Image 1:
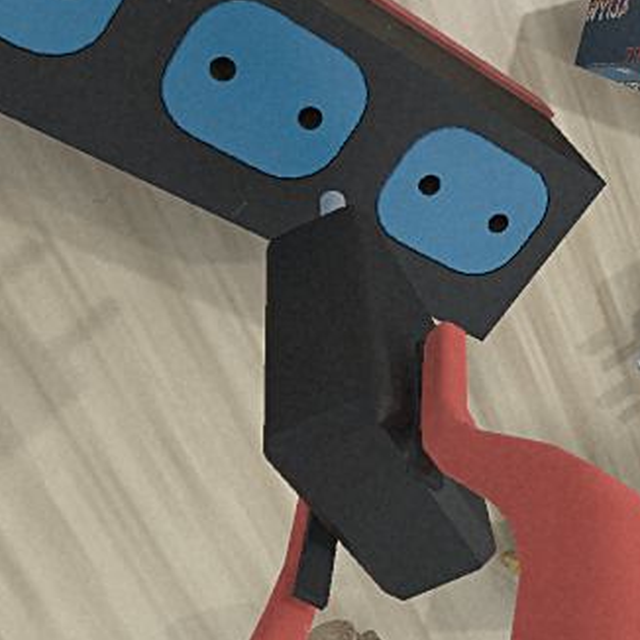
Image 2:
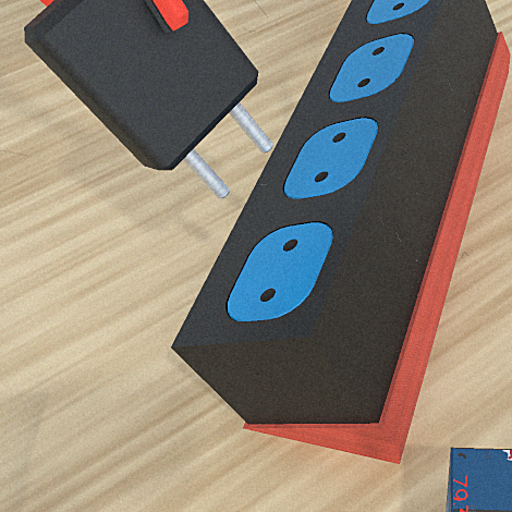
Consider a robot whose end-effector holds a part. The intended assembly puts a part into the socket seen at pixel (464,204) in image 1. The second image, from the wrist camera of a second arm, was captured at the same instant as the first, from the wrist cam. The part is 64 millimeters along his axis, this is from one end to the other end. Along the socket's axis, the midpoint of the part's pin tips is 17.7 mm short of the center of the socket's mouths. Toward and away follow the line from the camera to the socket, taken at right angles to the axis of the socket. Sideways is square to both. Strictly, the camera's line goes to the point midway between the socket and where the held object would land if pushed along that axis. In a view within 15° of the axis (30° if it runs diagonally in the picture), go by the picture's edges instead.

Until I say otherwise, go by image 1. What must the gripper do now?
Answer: Tilt the part's rear end 6° to the right and 4° toward the viewer, pivoting on its tip. Roll it 29° anticlockwise, as seen from its rear end. Move the part 22.7 mm to the right and 13.7 mm away from the viewer. Then push it straight in.

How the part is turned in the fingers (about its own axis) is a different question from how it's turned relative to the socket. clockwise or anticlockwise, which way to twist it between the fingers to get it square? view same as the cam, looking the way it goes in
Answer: anticlockwise

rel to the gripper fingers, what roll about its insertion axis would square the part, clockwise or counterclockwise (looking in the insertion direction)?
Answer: counterclockwise
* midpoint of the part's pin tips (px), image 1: (355, 236)
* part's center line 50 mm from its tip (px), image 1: (380, 436)
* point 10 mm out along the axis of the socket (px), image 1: (476, 226)
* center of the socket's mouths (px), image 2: (279, 269)
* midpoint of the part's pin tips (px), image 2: (246, 171)
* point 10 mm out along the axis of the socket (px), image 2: (260, 245)
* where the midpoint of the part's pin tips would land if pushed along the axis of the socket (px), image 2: (277, 214)
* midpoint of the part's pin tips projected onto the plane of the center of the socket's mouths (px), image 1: (343, 194)
